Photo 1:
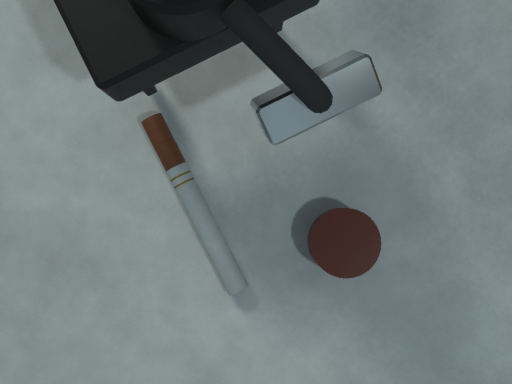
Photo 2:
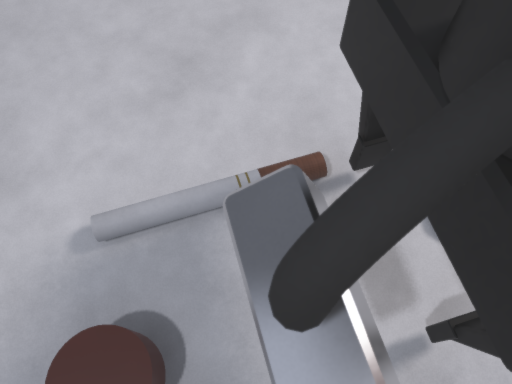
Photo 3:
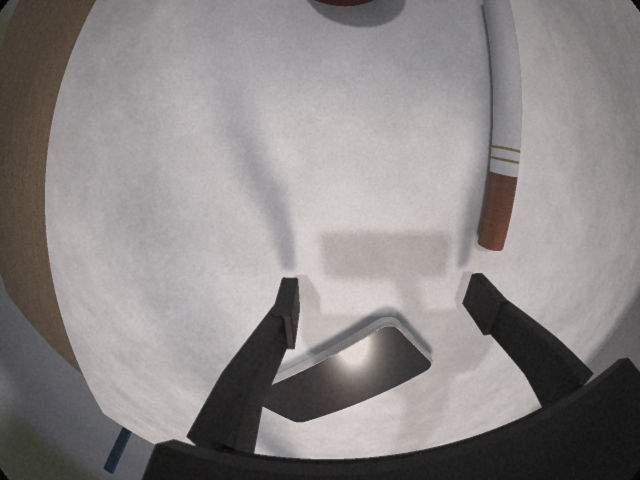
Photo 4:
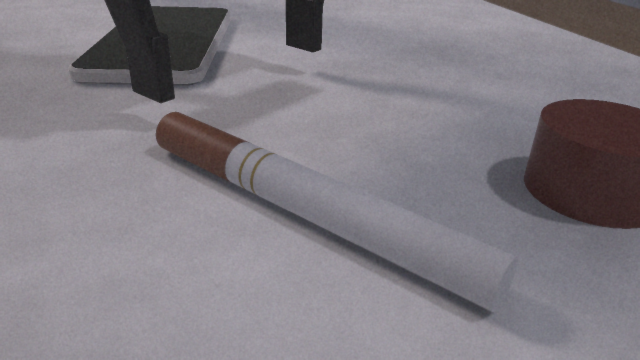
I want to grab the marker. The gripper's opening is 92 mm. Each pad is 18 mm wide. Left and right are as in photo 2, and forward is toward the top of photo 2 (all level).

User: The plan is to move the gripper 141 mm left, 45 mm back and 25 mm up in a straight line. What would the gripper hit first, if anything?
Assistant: Nothing
